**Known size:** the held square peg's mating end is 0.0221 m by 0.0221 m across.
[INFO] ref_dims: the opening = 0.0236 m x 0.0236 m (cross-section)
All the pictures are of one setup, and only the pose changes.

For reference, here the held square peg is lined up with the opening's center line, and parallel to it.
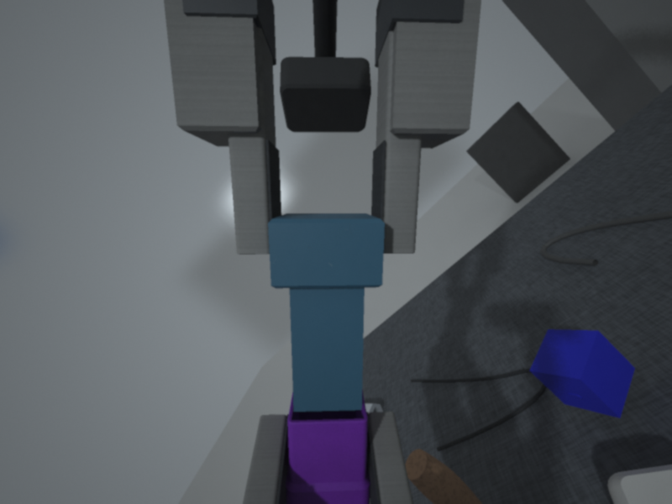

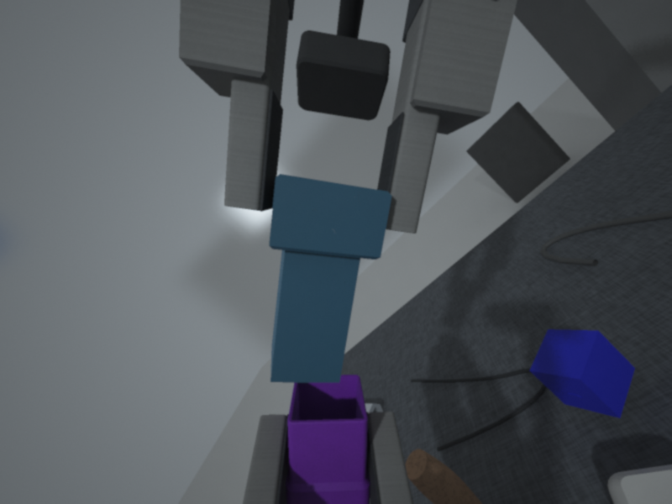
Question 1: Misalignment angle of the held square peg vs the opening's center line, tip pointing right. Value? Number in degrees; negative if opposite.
-8

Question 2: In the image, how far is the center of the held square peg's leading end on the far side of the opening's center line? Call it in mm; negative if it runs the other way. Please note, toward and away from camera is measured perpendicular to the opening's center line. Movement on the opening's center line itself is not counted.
0.9

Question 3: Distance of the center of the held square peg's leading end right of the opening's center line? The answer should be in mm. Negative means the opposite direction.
-8.6
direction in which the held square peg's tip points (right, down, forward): [-0.15, 0.96, 0.22]

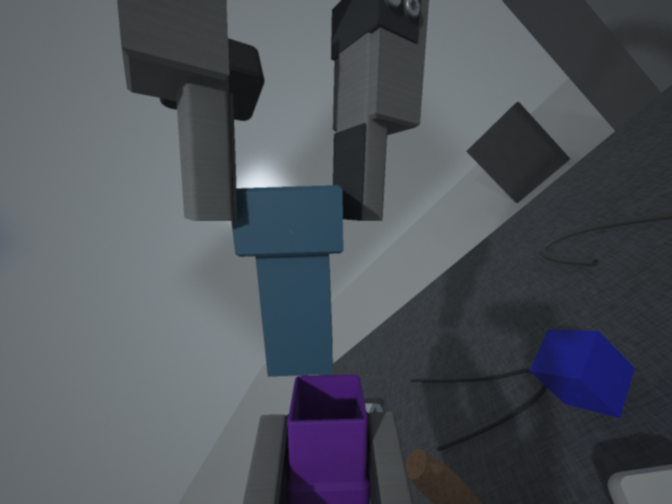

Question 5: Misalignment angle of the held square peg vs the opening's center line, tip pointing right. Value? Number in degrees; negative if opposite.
2

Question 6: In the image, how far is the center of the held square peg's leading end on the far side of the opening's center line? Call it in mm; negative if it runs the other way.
6.9

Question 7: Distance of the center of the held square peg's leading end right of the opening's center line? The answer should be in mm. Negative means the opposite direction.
-8.7
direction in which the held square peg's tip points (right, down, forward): [0.03, 0.97, 0.25]

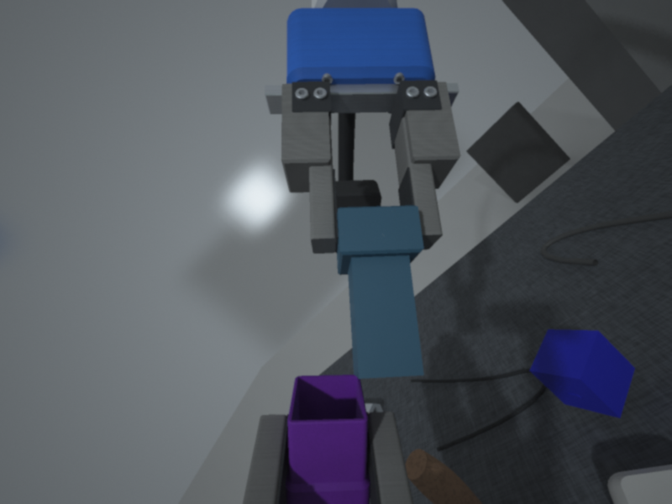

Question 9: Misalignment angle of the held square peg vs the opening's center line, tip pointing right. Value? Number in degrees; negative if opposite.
5

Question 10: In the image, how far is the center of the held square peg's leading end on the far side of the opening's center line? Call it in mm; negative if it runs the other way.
5.6

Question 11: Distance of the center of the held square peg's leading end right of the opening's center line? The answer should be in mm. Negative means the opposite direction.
21.1
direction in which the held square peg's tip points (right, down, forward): [0.05, 0.96, -0.29]

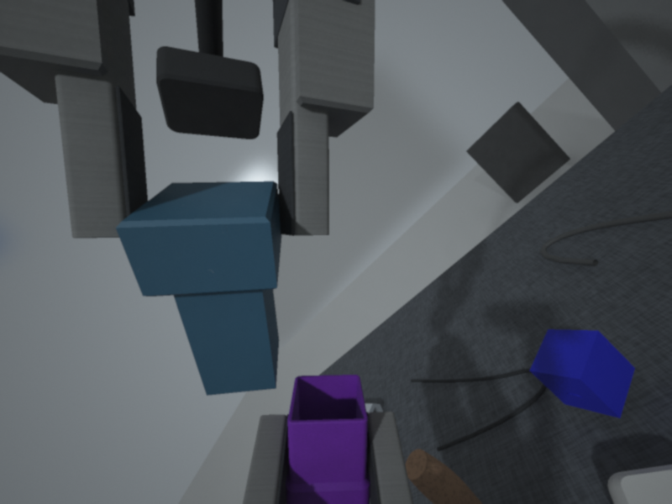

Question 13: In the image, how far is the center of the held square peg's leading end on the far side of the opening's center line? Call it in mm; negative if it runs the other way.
7.1

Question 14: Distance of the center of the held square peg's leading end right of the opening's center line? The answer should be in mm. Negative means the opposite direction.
-28.3
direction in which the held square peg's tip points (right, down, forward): [-0.02, 0.86, 0.51]

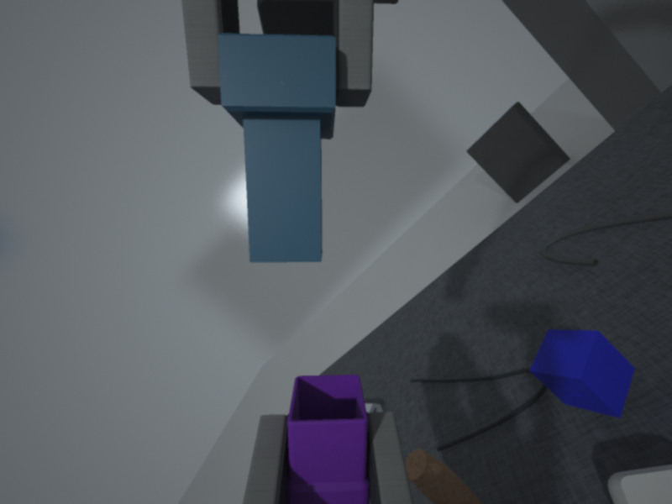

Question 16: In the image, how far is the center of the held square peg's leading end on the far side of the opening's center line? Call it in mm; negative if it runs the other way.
7.6

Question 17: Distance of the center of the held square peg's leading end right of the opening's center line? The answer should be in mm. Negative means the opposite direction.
-12.3
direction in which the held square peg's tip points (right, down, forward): [0.00, 0.99, 0.16]

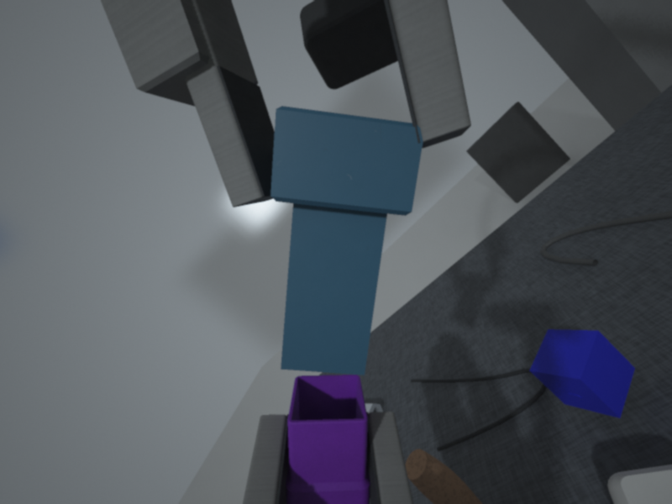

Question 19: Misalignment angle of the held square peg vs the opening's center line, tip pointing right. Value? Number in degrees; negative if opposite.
-6

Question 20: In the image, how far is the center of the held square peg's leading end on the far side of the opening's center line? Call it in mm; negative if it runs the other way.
-13.5

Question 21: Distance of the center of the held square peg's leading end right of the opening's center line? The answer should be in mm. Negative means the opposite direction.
-1.4
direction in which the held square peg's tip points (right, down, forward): [-0.11, 0.97, 0.21]

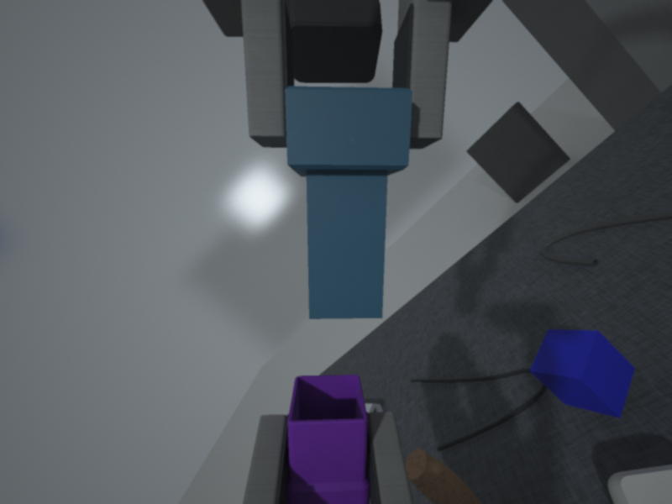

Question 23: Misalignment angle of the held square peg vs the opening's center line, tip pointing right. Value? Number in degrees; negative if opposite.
0

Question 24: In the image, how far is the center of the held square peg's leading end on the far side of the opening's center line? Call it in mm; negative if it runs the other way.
-0.2

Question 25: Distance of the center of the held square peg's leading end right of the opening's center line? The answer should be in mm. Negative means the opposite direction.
5.6
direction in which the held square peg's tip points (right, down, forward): [0.00, 0.98, 0.21]
